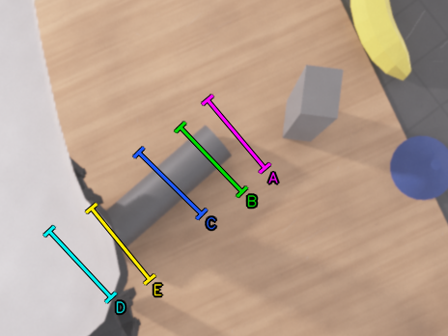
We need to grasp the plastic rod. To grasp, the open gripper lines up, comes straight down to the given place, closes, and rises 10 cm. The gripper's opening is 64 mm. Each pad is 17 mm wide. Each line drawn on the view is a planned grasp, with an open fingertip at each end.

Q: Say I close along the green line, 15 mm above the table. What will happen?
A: It's held firmly, and lifts cleanly.
